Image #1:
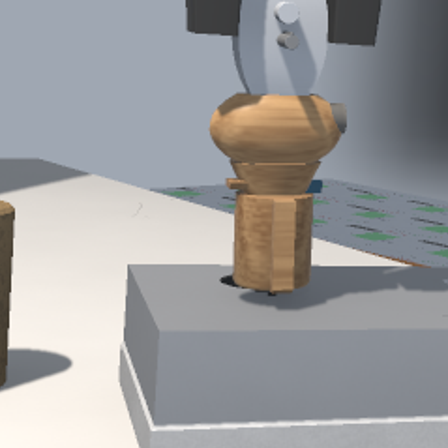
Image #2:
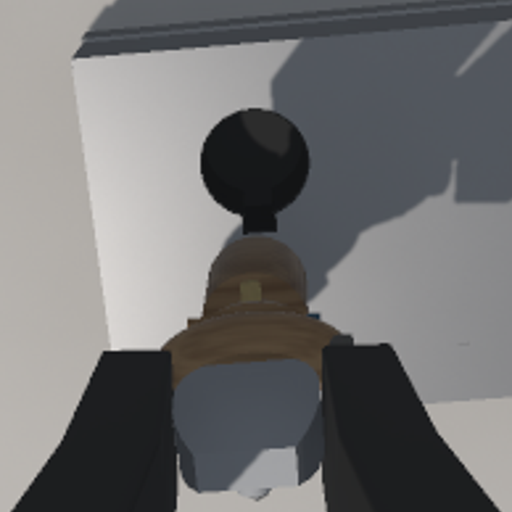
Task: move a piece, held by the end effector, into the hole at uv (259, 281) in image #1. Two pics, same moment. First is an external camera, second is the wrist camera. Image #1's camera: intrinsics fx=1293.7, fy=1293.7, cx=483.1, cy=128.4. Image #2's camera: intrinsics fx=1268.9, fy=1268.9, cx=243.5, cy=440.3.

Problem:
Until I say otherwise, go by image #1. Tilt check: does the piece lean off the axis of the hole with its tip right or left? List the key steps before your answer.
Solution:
Tip at [271, 282]
50 mm back along its center line: [279, 46]
If it were straight, that would be at [287, 46]
The difference has a component of 8.2 px left
At about 4.86 px/mm, that's 8.2 / 4.86 = 1.7 mm
Its back end leans asin(1.7 / 50) = 2° that way, so its tip points right
=> Right
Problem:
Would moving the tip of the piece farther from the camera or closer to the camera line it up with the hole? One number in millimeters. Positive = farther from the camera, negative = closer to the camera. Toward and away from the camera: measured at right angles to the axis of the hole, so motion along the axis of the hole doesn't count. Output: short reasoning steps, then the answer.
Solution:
Image #1: tip at [271, 282], hole at [259, 281]
Image #2: tip at [257, 282], hole at [254, 164]
Let g be the gap along the axis, d the offset away from image #1's camera, and s the offset to the right in image #1
s ≈ 2.7 mm
In image #1 it looks 0.0 mm out along the axis: 0.98 g + 0.2 d = 0.0
In image #2 it looks 19.0 mm out along the axis: 0.23 g - 0.96 d + 0.18 s = 19.0
Solving: g = 3.8 mm, d = -18.4 mm
=> 18.4
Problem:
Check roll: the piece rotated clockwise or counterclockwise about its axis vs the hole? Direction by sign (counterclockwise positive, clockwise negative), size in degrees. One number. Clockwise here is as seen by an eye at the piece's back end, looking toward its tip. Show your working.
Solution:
Across its tip, its midline runs from [235, 283] to [307, 280]
Matched to the hole, that would run from [235, 283] to [307, 281]
So it's rolled about 1° counterclockwise
=> 1
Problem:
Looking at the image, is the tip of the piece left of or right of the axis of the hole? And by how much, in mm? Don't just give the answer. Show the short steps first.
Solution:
Tip at [271, 282], hole at [259, 281]
Gap along the axis ≈ 3.8 mm
Pushed straight in, it lands at [270, 299]
Its miss has a component of 12.3 px right
Scale that way ≈ 4.62 px/mm
Offset = 12.3 / 4.62 = 2.7 mm
=> Right, 2.7 mm
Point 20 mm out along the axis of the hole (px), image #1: [265, 193]
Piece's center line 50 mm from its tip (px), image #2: [249, 410]
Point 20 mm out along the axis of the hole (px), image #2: [256, 195]
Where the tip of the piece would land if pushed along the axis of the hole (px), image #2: [256, 275]
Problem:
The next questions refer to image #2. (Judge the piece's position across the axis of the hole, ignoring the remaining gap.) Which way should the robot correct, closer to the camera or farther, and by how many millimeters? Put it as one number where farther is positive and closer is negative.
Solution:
-18.7 mm
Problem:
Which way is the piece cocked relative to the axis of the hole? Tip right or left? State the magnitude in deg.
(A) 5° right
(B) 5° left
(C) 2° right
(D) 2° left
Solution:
C
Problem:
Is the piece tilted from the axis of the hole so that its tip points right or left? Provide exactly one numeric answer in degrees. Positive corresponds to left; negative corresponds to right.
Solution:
-2
